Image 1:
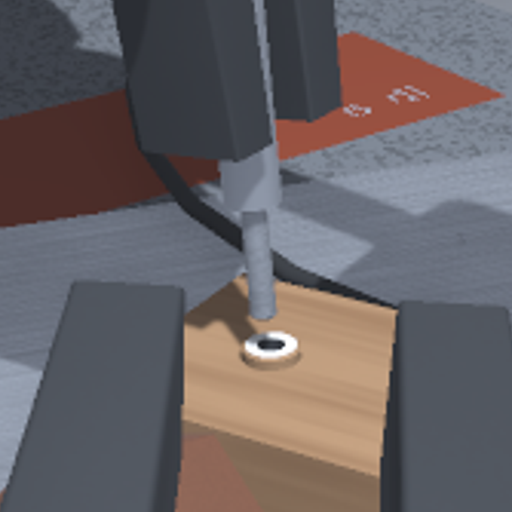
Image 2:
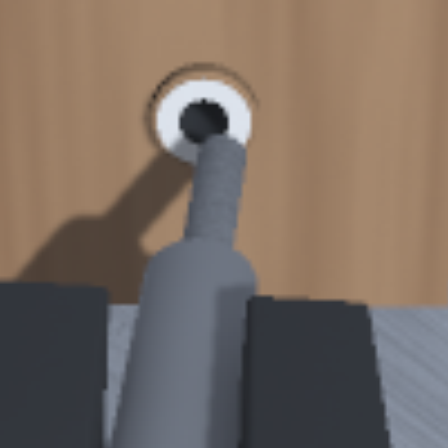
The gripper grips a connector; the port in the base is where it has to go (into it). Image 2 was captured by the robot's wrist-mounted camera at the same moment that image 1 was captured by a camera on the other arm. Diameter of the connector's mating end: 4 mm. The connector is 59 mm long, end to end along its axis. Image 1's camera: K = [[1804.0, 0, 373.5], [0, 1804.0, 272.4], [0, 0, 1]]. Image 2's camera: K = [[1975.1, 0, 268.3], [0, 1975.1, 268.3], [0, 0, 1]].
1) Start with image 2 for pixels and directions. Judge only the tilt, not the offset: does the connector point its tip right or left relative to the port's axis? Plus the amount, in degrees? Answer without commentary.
4° right
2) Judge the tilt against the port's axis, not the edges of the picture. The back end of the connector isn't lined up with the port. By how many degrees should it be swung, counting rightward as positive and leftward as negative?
+4°
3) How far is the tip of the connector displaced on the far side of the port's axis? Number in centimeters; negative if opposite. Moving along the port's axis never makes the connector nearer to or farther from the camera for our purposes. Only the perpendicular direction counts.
-0.01
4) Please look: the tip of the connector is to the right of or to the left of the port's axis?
right
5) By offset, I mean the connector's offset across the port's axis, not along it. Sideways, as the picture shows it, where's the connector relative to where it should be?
Too far right
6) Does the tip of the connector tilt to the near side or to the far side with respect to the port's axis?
near side
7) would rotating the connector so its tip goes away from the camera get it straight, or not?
yes
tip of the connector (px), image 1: (264, 317)
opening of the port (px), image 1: (270, 344)
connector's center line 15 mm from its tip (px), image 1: (254, 222)
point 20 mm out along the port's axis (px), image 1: (266, 225)
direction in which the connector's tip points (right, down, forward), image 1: [0.07, 0.95, 0.32]
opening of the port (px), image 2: (203, 122)
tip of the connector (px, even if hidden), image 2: (223, 150)
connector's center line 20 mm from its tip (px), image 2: (198, 301)
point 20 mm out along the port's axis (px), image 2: (198, 238)
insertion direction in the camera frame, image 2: [-0.01, -0.50, 0.86]
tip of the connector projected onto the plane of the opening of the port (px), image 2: (224, 121)
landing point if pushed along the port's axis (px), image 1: (265, 349)
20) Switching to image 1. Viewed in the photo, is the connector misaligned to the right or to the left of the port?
Left
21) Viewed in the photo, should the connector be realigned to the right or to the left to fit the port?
Right
